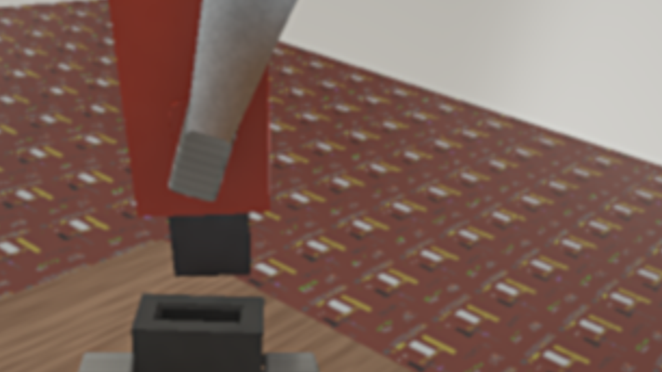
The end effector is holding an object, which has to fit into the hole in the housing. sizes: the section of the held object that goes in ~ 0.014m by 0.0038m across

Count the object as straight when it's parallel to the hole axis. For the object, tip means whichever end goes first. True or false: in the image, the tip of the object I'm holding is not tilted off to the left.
True
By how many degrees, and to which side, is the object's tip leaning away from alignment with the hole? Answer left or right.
4 degrees, right
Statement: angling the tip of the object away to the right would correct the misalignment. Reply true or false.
false
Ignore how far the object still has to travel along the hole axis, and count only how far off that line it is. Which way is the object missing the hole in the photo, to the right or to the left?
It's missing it to the right.
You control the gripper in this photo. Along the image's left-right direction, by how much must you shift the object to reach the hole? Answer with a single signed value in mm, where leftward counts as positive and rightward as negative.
+2.5 mm
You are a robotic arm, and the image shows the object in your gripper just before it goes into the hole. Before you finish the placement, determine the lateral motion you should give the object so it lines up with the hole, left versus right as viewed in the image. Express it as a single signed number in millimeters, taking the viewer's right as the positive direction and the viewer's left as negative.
-2.5 mm
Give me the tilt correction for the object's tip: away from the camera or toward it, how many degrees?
Toward the camera, 5°
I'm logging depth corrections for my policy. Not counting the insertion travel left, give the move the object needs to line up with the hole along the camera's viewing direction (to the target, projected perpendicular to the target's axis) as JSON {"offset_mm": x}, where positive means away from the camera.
{"offset_mm": 4.6}
